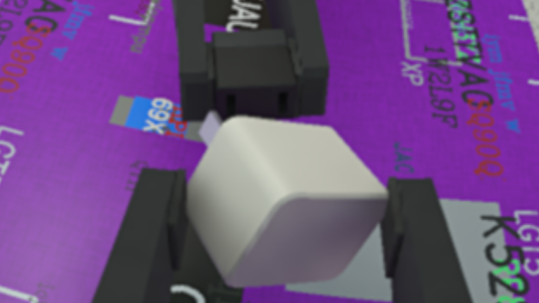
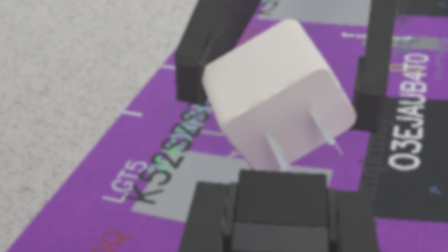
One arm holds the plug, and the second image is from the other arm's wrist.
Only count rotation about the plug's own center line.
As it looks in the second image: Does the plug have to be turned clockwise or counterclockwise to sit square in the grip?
Clockwise

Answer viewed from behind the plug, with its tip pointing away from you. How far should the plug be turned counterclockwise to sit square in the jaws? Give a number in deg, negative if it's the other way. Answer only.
28.8

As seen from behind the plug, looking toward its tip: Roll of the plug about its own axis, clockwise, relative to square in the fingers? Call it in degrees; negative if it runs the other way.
28.8

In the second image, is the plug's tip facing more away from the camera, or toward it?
Toward

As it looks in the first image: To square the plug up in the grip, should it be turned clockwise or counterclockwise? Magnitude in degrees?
Counterclockwise, 28.8 degrees
